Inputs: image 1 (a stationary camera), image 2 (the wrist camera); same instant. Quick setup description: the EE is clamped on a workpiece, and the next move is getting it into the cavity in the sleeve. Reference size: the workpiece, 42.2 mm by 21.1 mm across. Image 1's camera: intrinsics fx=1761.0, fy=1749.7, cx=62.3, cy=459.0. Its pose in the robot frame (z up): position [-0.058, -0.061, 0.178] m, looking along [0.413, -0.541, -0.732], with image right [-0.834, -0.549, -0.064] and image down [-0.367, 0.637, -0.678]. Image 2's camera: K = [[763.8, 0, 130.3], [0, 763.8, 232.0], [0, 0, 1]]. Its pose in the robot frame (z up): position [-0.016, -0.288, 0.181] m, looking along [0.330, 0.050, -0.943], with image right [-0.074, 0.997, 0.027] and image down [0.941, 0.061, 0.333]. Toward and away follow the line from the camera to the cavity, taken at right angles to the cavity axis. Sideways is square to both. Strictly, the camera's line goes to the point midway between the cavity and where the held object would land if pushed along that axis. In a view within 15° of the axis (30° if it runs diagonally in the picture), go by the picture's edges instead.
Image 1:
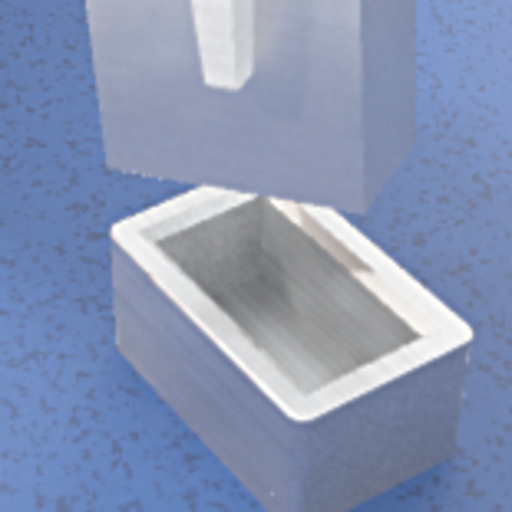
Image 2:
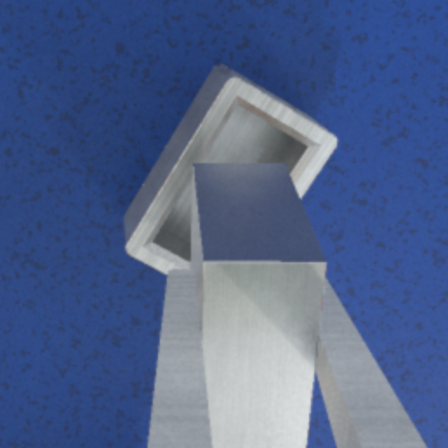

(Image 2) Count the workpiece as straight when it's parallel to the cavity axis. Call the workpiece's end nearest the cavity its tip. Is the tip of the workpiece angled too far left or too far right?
Too far right
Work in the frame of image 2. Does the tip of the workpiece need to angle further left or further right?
Further left
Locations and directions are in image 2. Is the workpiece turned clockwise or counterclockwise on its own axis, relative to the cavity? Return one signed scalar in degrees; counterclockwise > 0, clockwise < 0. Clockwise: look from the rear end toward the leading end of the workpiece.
31
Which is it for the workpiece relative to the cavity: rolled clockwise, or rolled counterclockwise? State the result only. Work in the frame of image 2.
counterclockwise
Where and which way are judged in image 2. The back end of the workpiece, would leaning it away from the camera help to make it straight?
No
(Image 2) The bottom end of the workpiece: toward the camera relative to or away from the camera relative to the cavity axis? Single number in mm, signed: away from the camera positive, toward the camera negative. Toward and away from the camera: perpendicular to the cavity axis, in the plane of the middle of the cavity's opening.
4.1
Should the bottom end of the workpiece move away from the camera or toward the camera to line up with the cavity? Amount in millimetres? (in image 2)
4.1 mm toward
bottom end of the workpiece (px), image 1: [259, 156]
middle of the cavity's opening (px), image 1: [284, 278]
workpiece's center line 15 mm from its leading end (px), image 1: [254, 69]
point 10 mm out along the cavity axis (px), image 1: [286, 230]
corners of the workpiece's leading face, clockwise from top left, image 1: [167, 102], [415, 142], [363, 216], [107, 169]
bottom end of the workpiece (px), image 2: [234, 245]
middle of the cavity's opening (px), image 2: [229, 197]
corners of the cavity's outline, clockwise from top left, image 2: [238, 105], [310, 148], [221, 281], [152, 244]
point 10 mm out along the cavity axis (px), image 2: [235, 208]
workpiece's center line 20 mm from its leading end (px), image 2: [242, 286]
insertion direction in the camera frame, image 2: [-0.03, -0.33, 0.94]
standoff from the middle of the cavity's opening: 21.6 mm
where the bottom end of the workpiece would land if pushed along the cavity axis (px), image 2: [222, 217]
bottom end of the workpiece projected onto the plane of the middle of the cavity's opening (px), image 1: [257, 262]
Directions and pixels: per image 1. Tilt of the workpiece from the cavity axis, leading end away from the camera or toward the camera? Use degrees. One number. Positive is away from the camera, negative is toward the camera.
-6
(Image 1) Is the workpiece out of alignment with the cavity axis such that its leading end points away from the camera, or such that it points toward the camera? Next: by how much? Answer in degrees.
6° toward
